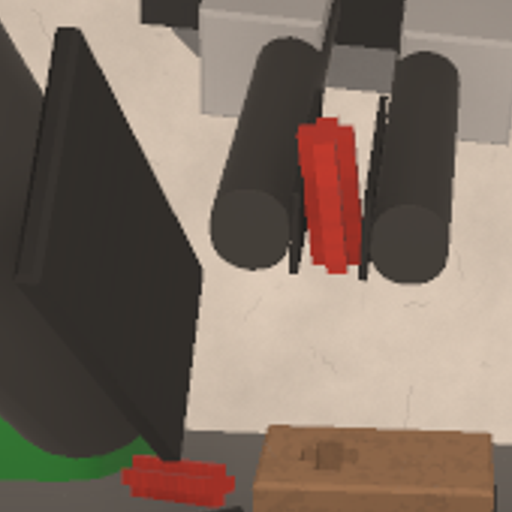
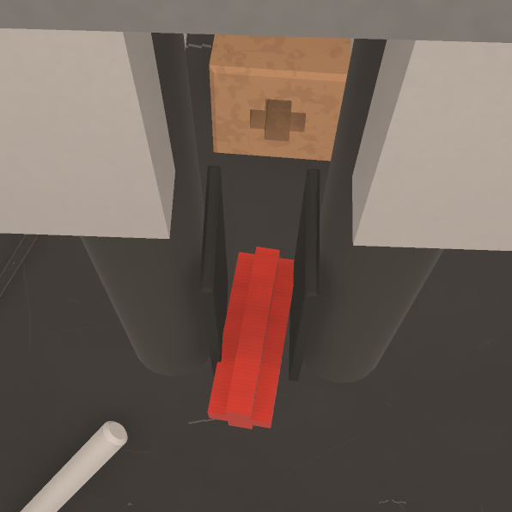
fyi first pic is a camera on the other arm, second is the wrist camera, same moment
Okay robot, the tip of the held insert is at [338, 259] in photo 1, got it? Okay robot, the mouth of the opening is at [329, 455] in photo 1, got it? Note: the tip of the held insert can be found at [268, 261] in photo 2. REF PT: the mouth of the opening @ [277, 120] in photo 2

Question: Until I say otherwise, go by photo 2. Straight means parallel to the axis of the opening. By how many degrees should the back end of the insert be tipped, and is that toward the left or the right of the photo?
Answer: 4°, toward the right.
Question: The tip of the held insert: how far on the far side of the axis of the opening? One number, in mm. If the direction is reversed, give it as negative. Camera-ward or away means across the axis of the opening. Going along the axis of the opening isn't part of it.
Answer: -5.8
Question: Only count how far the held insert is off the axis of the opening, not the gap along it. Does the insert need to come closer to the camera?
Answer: No.
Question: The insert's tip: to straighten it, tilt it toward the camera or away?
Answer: Away, by 10°.
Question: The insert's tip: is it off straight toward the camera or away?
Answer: Toward, by 10°.
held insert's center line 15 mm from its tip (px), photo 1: [331, 184]
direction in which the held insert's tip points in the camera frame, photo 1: [0.02, 0.80, 0.59]
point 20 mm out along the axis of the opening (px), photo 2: [268, 204]
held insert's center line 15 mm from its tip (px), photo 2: [251, 353]
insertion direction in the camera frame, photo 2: [0.10, -0.85, 0.52]
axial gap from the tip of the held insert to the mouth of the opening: 35.7 mm
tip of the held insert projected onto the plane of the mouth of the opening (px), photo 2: [284, 97]
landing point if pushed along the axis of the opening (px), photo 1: [338, 439]
